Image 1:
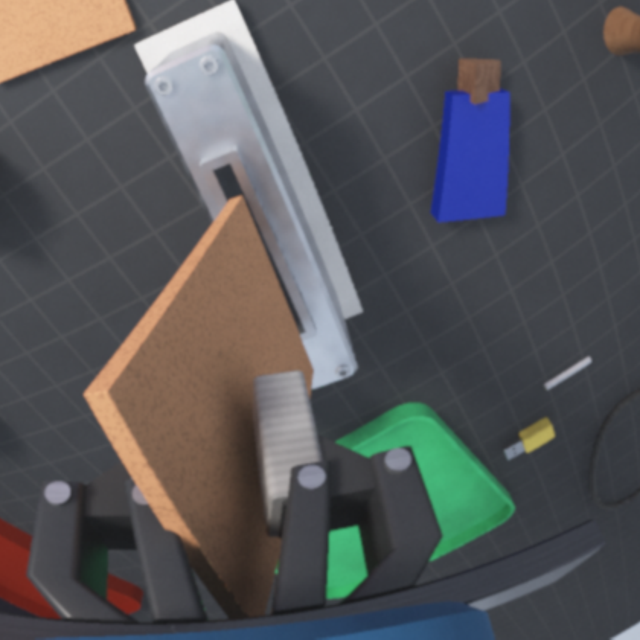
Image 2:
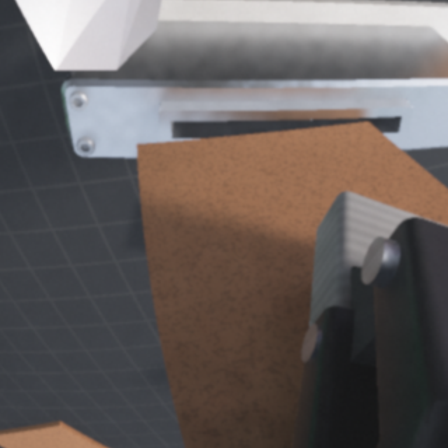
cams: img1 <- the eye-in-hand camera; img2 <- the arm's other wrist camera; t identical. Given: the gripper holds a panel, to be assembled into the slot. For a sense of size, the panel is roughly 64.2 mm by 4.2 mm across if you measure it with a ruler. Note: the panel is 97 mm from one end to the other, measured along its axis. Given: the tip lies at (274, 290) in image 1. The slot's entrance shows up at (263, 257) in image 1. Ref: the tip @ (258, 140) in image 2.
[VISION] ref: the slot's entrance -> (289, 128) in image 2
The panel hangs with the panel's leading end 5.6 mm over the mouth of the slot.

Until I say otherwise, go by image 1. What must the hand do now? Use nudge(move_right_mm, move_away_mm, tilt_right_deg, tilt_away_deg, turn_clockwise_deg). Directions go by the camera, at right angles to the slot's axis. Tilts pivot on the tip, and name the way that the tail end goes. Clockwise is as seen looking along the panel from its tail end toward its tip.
nudge(-2.7, -8.8, 10, 6, 0)

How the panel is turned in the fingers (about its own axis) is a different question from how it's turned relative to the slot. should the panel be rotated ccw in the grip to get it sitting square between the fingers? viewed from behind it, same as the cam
no

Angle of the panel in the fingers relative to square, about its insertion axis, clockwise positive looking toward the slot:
-18°

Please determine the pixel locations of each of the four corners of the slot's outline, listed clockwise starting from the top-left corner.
(212, 170), (230, 163), (306, 332), (290, 337)

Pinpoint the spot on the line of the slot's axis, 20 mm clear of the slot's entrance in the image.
(265, 291)

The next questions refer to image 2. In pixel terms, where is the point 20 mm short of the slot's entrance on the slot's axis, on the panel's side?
(301, 171)

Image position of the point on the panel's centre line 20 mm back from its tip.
(279, 176)

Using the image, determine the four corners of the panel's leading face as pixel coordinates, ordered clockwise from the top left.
(136, 143), (368, 121), (367, 134), (138, 158)

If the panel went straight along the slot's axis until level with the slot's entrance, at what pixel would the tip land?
(256, 129)

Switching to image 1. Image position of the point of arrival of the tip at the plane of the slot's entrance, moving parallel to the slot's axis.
(273, 281)

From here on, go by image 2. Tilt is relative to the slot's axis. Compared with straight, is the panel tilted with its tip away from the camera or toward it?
It's tilted with its tip away from the camera.

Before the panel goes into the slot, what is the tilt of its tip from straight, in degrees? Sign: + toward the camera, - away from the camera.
-6°

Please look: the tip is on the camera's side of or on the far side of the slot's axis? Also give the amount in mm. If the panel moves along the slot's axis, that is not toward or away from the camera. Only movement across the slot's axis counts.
2.0 mm to the camera's side

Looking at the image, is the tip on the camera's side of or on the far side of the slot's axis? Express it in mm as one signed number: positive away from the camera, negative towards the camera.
-2.0
